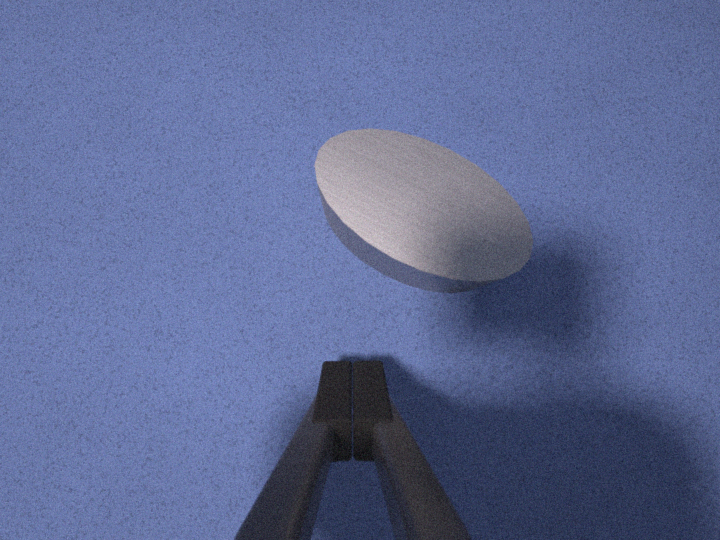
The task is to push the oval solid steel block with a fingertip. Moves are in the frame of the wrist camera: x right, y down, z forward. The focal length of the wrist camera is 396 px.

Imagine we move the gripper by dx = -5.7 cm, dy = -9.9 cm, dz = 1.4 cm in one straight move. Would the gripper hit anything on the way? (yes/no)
no

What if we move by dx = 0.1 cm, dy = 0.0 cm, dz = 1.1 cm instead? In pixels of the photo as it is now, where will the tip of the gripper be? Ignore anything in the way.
[355, 368]

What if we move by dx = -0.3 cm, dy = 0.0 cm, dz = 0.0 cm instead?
[345, 376]
